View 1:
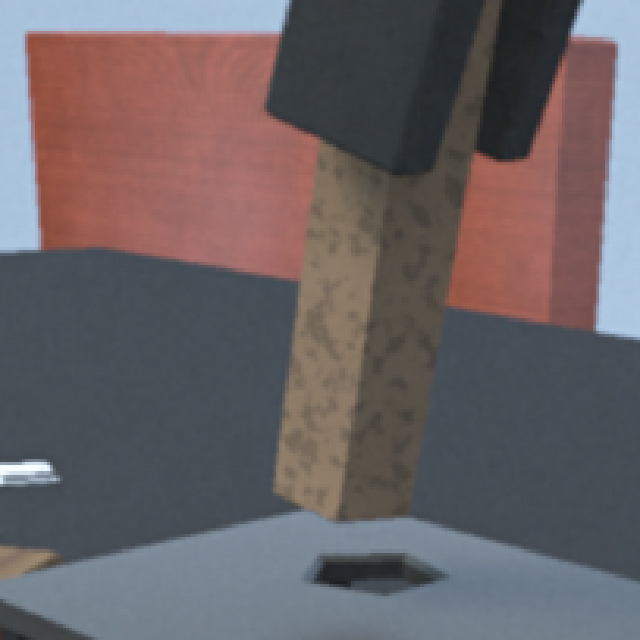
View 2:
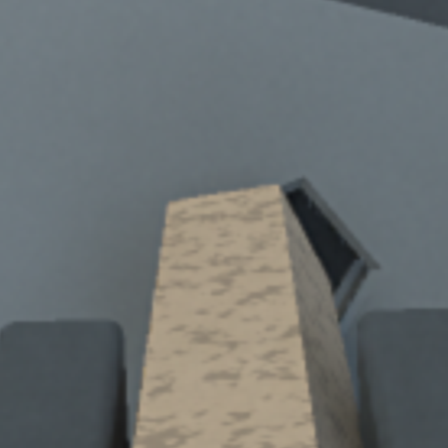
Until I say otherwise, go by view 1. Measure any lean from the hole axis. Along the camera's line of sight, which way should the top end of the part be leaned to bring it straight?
Away from the camera
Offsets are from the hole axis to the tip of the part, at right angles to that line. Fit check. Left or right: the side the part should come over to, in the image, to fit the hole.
Right
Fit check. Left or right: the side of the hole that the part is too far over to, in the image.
Left
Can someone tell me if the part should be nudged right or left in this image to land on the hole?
It should be nudged right.
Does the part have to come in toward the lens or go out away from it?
out
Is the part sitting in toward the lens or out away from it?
in
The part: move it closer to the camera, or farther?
Farther
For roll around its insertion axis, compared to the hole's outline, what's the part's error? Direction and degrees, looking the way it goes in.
Clockwise 13°
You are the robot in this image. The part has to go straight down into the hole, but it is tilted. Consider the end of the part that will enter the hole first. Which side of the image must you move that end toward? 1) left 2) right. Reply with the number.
2
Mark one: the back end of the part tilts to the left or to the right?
right
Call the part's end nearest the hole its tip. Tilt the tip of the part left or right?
Right
